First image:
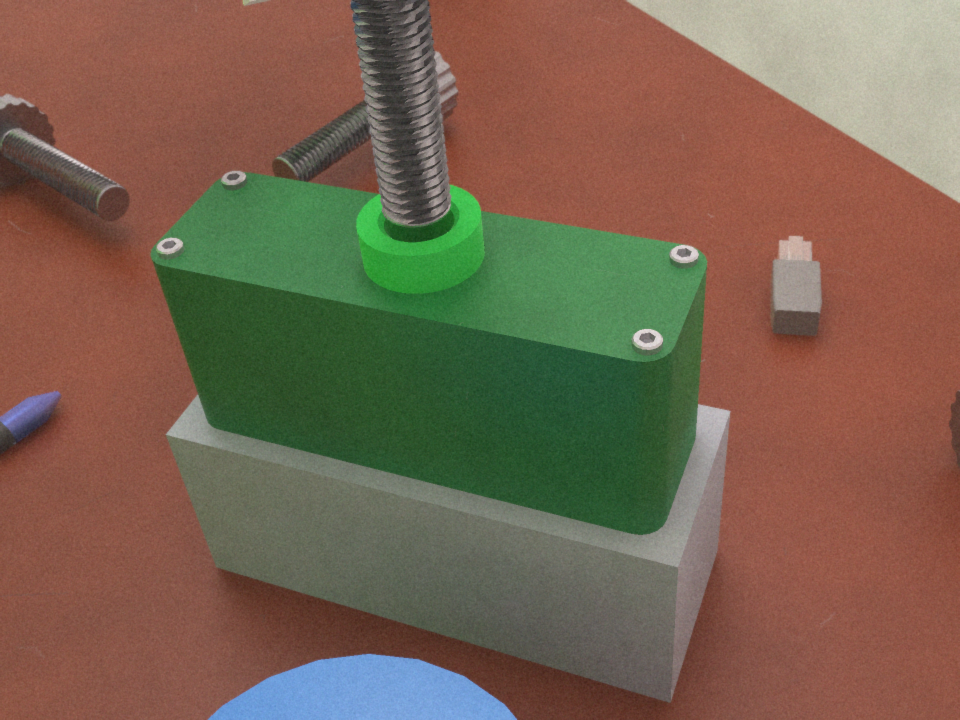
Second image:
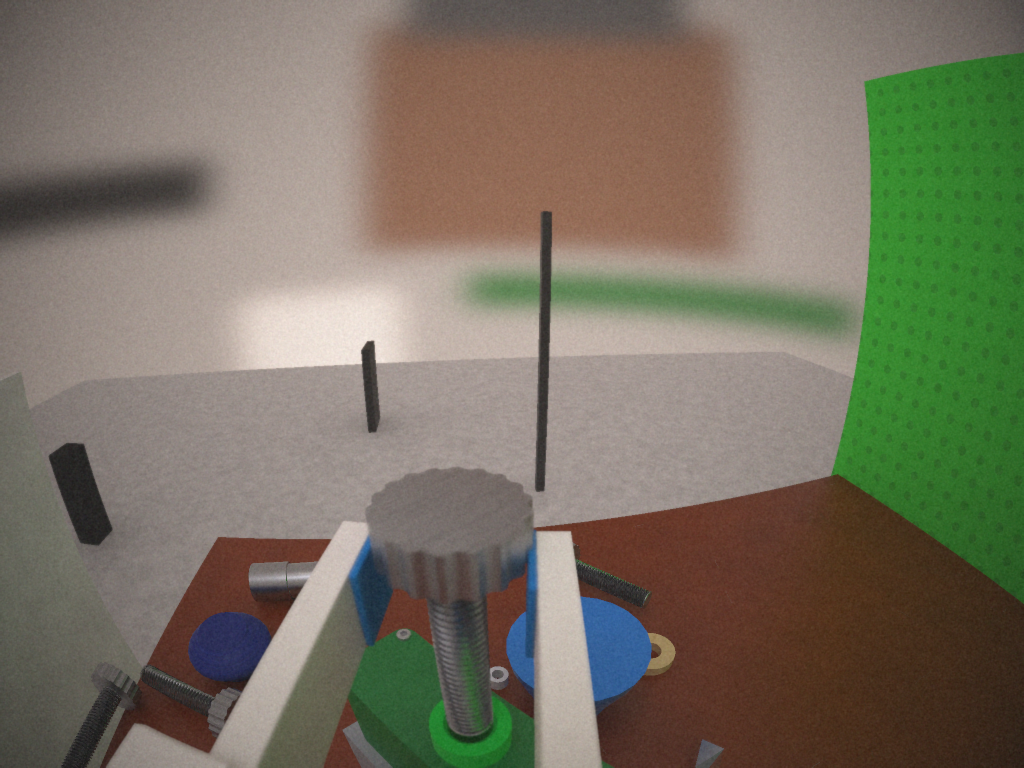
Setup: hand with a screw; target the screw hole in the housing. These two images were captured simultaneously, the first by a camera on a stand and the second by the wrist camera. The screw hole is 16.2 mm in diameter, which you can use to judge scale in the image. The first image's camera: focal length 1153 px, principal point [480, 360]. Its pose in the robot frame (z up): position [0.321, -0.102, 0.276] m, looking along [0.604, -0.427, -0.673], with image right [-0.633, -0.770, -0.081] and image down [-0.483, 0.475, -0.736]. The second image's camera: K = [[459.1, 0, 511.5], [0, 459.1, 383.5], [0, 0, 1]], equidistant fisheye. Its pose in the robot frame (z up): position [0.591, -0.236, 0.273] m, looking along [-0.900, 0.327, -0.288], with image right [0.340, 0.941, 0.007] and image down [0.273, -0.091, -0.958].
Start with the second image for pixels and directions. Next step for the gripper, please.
It's lined up and straight, so push it straight in.
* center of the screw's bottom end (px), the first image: [417, 208]
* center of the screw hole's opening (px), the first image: [418, 217]
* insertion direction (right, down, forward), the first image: [0.08, 0.74, 0.67]
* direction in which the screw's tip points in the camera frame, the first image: [0.07, 0.73, 0.67]
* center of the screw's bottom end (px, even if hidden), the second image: [469, 719]
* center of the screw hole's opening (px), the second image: [470, 722]
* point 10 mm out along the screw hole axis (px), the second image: [468, 707]
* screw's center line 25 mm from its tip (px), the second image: [465, 678]
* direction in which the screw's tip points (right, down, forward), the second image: [0.00, 0.96, 0.28]
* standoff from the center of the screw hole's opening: 2.4 mm
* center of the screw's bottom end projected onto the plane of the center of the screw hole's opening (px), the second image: [470, 722]
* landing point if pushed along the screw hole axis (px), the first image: [418, 217]

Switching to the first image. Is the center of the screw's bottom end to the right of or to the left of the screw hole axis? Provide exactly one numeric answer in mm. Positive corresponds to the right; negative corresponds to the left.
0.0

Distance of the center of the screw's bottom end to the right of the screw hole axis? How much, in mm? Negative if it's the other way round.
0.0
